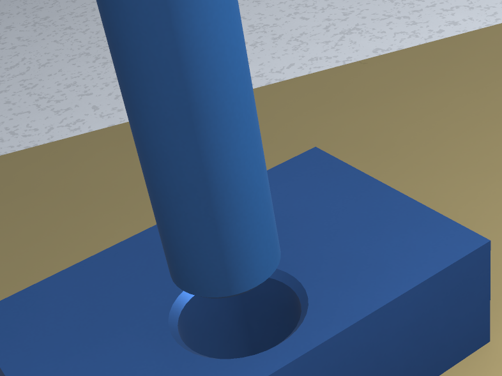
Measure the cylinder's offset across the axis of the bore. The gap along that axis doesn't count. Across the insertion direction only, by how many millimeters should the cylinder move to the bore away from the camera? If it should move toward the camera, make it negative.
+1 mm
